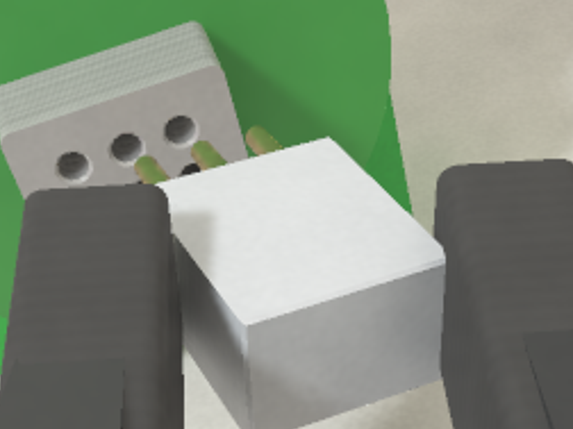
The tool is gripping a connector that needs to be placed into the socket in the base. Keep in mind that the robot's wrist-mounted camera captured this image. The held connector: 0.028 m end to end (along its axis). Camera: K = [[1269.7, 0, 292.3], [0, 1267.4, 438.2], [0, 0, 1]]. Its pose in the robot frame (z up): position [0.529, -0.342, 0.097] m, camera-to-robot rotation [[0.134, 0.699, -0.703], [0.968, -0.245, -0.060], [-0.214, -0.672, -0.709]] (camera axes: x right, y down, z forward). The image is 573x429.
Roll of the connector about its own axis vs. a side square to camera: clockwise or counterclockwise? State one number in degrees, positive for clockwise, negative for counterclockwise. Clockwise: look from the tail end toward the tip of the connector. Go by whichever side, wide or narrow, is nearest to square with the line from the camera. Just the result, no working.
+29.6

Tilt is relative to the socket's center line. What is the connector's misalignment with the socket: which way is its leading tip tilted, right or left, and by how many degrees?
Left, 11.0 degrees

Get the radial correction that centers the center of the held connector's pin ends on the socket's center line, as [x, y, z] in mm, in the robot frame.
[0.7, -5.6, -1.9]

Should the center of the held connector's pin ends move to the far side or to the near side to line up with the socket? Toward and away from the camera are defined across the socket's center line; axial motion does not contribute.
far side

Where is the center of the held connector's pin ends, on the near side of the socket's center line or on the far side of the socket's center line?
near side

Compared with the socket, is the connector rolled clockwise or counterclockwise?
clockwise

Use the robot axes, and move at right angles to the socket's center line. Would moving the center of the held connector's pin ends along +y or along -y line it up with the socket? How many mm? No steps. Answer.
-y, 5.6 mm

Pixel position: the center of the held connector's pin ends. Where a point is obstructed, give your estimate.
[204, 177]

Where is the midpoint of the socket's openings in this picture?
[135, 172]

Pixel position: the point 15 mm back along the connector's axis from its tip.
[276, 263]

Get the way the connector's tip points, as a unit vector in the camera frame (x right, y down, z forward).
[-0.42, -0.59, 0.68]

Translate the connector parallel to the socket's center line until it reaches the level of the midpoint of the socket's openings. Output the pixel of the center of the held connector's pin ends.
[188, 135]

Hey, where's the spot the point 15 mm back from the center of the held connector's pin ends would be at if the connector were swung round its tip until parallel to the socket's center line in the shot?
[242, 277]
